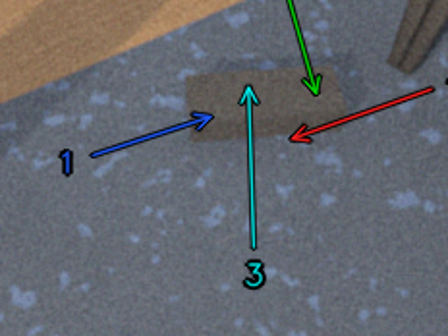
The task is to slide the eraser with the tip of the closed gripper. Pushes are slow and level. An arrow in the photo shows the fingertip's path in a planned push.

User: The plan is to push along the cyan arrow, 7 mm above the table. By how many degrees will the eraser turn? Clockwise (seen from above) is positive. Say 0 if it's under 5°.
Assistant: 30
